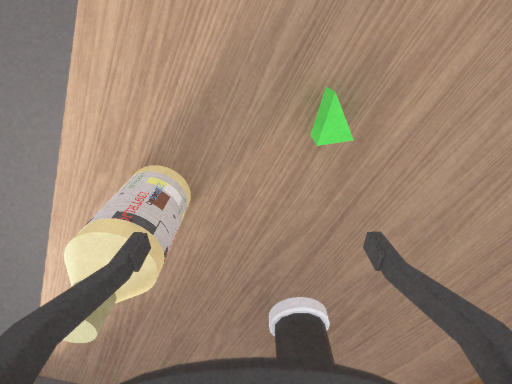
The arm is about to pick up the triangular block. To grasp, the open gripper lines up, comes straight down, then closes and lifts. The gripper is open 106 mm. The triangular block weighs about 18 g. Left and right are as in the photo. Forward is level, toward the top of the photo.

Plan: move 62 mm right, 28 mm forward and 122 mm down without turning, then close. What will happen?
It's held firmly, and lifts cleanly.

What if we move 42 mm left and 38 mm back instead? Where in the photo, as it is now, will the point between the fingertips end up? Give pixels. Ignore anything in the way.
(183, 290)

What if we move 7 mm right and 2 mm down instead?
(271, 237)
